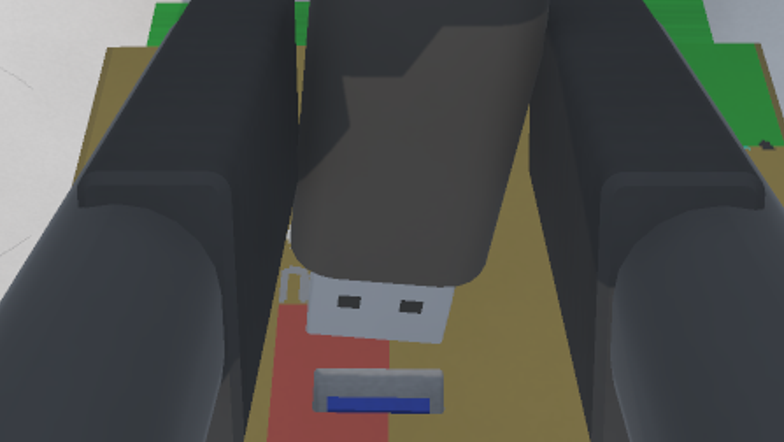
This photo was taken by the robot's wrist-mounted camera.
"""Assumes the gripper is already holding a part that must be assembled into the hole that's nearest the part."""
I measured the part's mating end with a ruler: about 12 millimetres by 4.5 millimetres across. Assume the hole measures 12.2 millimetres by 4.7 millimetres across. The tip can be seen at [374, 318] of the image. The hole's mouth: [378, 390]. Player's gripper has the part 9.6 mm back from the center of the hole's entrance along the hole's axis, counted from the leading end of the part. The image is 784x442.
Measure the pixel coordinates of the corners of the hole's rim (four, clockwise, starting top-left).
[314, 367], [443, 369], [444, 414], [311, 412]

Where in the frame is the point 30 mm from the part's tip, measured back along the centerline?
[413, 92]

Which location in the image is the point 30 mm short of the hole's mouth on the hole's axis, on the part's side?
[368, 179]

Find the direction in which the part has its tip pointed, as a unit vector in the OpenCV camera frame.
[-0.06, 0.71, 0.70]

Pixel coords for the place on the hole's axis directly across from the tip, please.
[375, 331]

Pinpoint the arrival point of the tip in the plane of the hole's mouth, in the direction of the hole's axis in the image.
[376, 377]

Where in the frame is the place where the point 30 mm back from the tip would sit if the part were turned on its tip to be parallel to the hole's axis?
[363, 79]

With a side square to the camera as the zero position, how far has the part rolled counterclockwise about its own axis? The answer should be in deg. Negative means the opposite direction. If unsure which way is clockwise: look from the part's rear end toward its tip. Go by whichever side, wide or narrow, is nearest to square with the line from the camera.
+7

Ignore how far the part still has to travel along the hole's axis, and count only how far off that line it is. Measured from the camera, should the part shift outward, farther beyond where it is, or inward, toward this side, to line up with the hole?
Inward

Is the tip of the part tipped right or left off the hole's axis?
left

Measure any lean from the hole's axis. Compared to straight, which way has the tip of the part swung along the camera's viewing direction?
Away from the camera

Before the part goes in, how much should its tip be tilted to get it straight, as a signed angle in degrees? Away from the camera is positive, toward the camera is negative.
-3°
